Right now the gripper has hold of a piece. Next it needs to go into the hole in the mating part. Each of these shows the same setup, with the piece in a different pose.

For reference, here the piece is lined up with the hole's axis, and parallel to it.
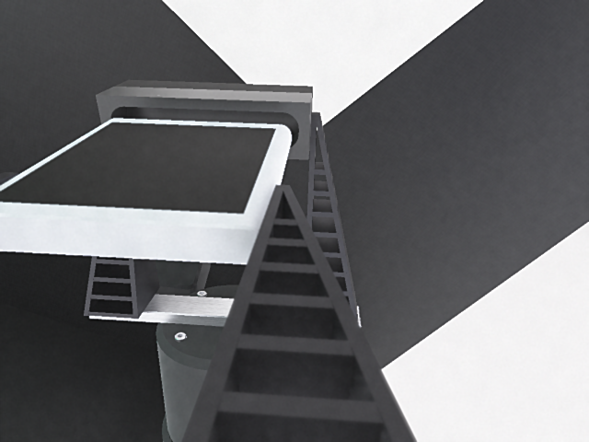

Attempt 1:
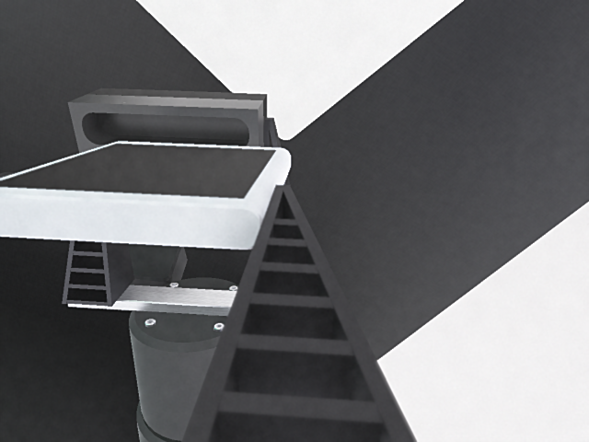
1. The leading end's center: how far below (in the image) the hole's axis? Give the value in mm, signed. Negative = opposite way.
1.8

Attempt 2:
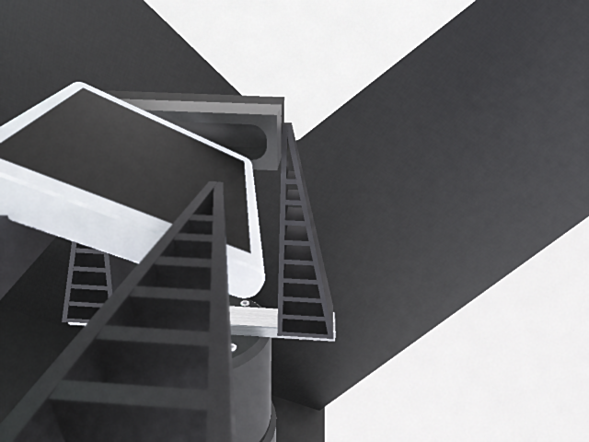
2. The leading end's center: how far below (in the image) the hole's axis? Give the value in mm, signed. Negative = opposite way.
-4.3

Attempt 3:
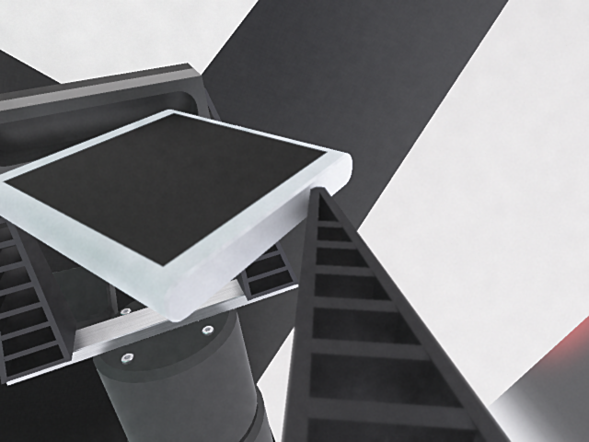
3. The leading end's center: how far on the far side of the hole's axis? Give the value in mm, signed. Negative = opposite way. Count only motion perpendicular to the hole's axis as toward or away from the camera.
2.9

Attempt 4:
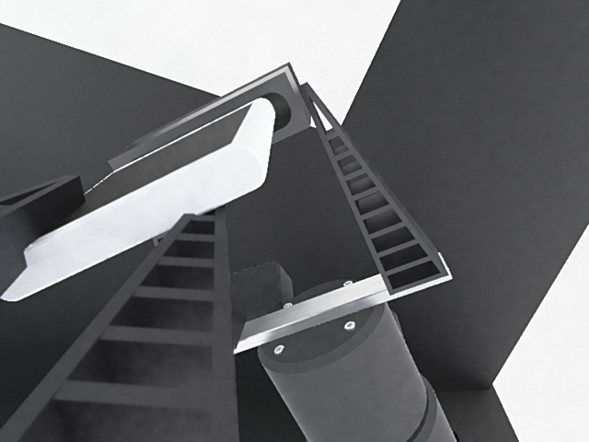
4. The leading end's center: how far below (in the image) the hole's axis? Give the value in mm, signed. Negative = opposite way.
-1.6
